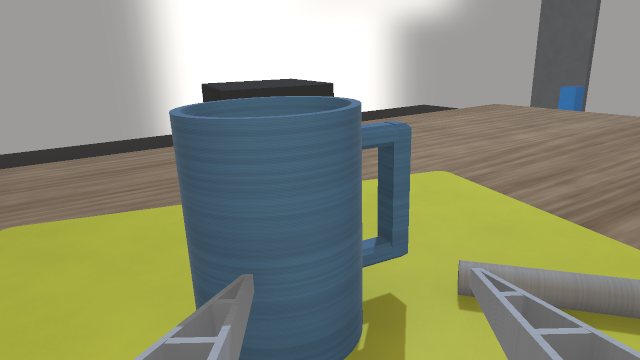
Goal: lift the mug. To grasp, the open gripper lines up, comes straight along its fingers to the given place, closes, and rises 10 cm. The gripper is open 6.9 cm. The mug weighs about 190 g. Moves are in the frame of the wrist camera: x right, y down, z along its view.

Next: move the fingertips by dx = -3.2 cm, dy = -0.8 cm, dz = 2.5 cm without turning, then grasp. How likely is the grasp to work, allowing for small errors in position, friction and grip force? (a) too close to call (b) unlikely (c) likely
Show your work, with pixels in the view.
Open fingertips: [180, 245] and [362, 240]
Their height above the table: 4.3 cm
Way in: clear.
The fingers overlap it by 2.4 cm from their tips.
Width at the pads: 6.3 cm
Once gripped, the pads press on it about 20° from head-on.
Weight: about 190 g
Center of mass: [291, 232]
The pads can hold that.
Answer: c

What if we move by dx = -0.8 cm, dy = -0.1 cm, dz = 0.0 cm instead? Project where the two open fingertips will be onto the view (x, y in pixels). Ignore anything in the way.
[228, 280] and [445, 274]

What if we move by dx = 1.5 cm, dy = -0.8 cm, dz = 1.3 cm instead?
[302, 251] and [500, 245]

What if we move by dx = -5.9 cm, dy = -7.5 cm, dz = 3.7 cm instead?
[123, 78] and [291, 72]

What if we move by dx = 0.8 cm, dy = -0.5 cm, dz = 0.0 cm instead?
[279, 268] and [496, 262]

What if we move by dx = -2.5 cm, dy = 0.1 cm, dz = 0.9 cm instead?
[185, 279] and [388, 273]

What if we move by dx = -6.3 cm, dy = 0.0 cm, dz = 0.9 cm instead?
[73, 276] and [273, 270]
